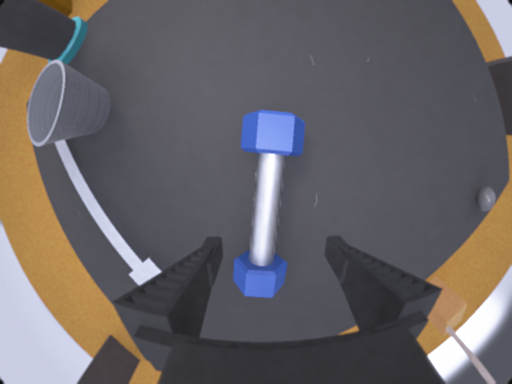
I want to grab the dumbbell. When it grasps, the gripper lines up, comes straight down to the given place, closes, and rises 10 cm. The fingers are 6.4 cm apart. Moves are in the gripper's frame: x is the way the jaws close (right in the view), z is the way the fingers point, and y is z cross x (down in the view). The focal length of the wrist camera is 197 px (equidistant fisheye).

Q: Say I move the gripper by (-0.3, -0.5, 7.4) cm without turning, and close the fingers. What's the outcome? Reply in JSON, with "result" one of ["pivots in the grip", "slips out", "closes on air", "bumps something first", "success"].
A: {"result": "success"}

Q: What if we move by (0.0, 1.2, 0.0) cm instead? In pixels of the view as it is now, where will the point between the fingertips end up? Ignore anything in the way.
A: (274, 264)

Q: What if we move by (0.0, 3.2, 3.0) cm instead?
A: (270, 265)

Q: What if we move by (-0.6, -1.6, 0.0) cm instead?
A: (265, 224)

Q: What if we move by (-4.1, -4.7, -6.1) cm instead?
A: (145, 195)

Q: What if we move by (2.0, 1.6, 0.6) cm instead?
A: (302, 263)

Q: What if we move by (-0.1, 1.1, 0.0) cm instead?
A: (272, 263)

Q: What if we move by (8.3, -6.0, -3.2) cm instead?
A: (436, 157)

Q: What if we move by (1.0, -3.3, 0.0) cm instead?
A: (294, 195)
